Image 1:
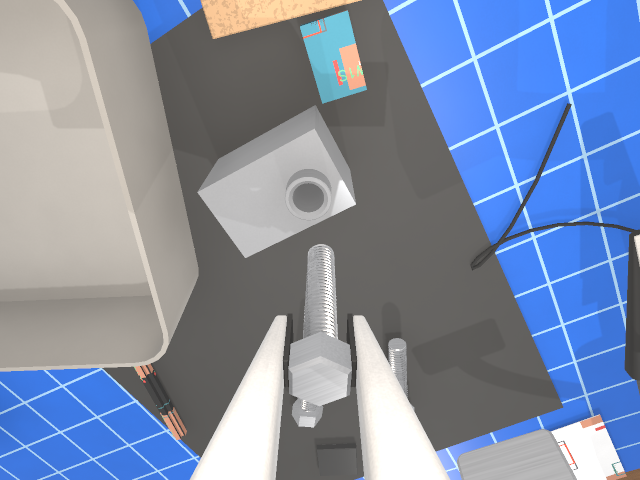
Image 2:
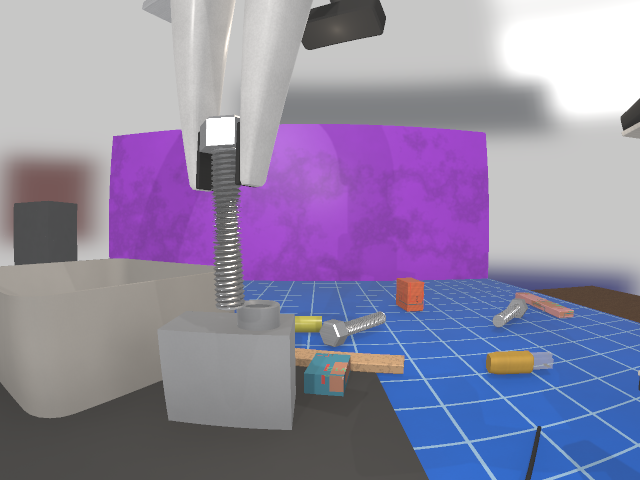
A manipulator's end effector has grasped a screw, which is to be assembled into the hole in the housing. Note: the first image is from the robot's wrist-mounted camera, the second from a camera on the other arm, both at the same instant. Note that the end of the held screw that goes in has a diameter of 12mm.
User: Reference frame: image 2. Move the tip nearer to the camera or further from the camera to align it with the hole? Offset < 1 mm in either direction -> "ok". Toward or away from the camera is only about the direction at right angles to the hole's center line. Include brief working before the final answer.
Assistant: Image 2: tip at [230, 306], hole at [258, 303]
Image 1: tip at [321, 254], hole at [308, 199]
Let g be the gap along the axis, d the offset away from image 2's camera, and s the offset to the right in image 2
s ≈ -11.7 mm
In image 2 it looks -1.2 mm out along the axis: 0.98 g + 0.2 d + 0.01 s = -1.2
In image 1 it looks 23.8 mm out along the axis: 0.4 g - 0.67 d - 0.63 s = 23.8
Solving: g = 3.5 mm, d = -22.4 mm
Answer: further

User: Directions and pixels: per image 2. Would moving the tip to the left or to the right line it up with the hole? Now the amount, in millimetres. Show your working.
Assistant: Tip at [230, 306], hole at [258, 303]
Gap along the axis ≈ 3.6 mm
Pushed straight in, it lands at [230, 315]
Its miss has a component of 27.5 px to the left
Scale that way ≈ 2.36 px/mm
Offset = 27.5 / 2.36 = 11.7 mm
Answer: 11.7 mm right

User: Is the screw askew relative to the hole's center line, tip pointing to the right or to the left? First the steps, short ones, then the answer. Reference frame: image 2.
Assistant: Tip at [230, 306]
50 mm back along its center line: [226, 177]
If it were straight, that would be at [229, 177]
The difference has a component of 3.7 px to the left
At about 2.58 px/mm, that's 3.7 / 2.58 = 1.4 mm
Its tail end leans asin(1.4 / 50) = 2° that way, so its tip points to the right
Answer: right
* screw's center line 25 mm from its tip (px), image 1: [320, 289]
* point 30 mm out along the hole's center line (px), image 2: [257, 237]
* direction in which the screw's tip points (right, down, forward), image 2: [0.02, 1.00, 0.06]
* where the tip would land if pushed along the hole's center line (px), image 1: [321, 250]
